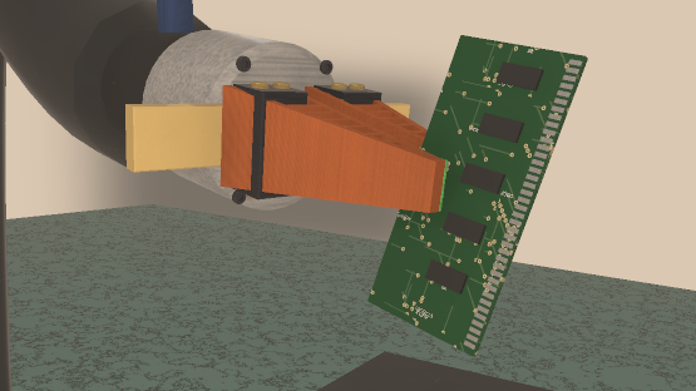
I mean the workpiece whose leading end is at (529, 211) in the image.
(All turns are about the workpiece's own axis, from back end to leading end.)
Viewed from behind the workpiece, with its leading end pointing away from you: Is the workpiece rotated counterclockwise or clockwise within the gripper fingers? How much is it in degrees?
Counterclockwise, 17.7°
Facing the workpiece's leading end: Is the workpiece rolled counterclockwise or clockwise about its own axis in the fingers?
Clockwise
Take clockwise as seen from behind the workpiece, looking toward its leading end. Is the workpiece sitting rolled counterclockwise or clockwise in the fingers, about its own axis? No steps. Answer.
Counterclockwise
